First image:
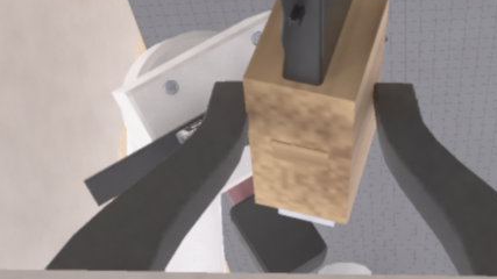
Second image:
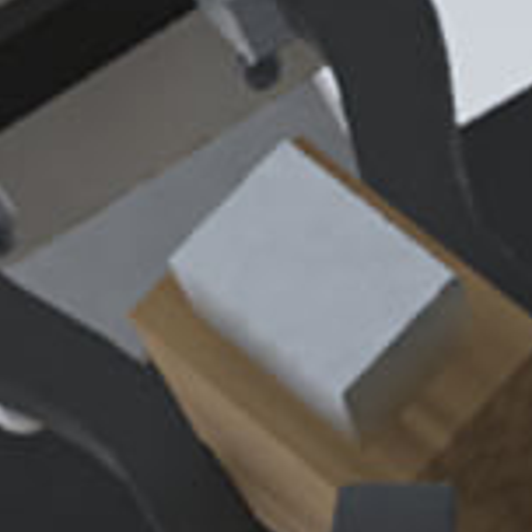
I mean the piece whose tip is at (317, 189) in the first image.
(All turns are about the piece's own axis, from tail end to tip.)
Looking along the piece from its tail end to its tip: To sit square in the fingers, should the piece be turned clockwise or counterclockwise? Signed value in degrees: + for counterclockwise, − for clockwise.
+15.0
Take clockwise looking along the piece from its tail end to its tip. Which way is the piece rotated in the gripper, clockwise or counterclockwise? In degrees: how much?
15.0 deg clockwise
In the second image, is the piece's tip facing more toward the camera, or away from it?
Toward
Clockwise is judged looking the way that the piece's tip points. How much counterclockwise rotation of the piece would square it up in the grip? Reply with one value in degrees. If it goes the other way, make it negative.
+15.0
